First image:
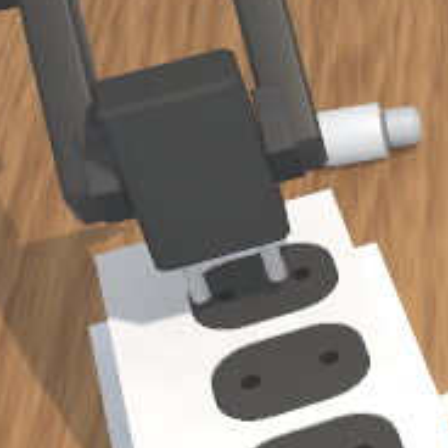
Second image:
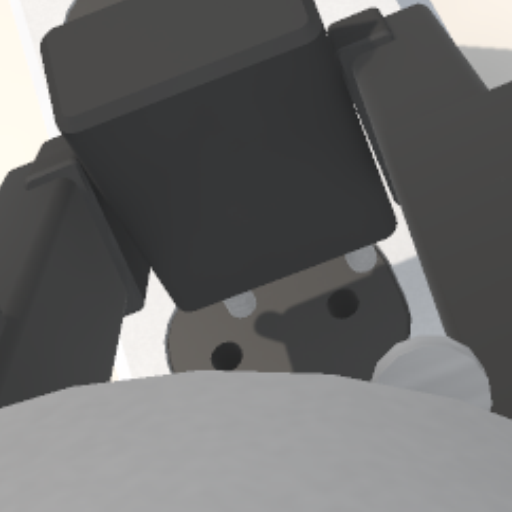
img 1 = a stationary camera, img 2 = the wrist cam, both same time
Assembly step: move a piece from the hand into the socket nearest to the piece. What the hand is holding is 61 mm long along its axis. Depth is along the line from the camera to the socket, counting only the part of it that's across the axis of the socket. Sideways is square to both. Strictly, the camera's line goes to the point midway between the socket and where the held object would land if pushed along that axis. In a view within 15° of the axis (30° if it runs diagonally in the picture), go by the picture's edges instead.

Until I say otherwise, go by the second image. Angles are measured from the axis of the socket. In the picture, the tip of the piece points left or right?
left
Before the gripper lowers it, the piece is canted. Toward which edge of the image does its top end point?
Right
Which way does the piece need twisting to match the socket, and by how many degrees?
Counterclockwise, 4°
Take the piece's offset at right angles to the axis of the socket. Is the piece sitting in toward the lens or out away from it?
out
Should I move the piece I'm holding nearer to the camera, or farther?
I should move it nearer.
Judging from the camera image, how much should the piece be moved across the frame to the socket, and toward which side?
5.9 mm toward the left
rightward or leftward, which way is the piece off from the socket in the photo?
rightward
